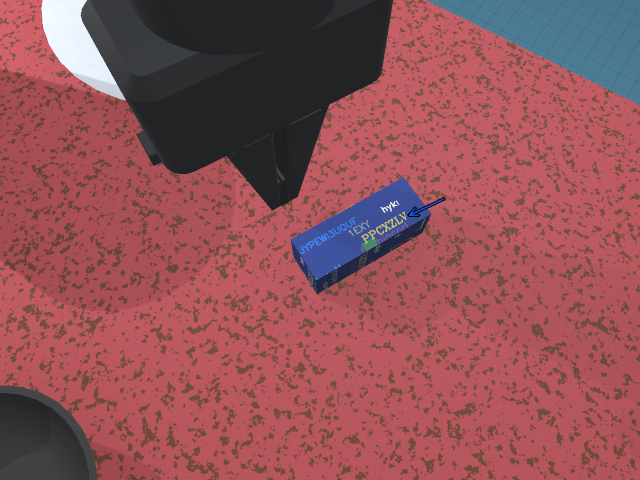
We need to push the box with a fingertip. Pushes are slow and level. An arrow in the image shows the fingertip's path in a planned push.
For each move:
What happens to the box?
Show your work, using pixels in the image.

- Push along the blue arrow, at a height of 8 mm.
Center of mass: (360, 236)
Path: (443, 198) to (409, 215)
The line of the push goes through the center of mass.
That leaves almost no lever to turn it.
Answer: It slides along with almost no turn.
